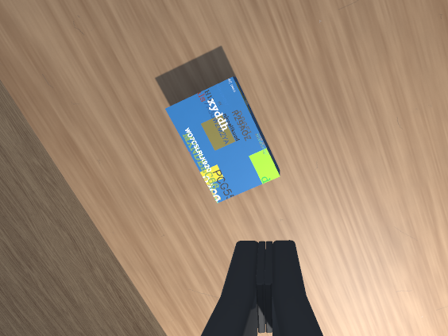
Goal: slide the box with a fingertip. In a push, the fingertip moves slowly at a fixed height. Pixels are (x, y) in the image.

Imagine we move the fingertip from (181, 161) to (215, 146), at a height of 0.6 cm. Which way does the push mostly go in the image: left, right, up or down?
right

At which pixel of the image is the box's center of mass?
(226, 141)

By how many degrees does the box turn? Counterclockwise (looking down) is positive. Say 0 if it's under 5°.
0
